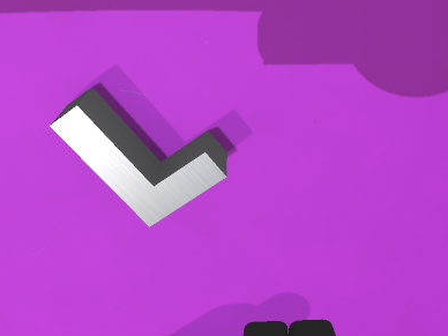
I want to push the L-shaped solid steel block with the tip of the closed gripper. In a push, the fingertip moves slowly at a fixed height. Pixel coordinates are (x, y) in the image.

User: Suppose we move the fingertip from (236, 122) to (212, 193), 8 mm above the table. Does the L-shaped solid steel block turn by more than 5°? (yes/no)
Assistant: yes
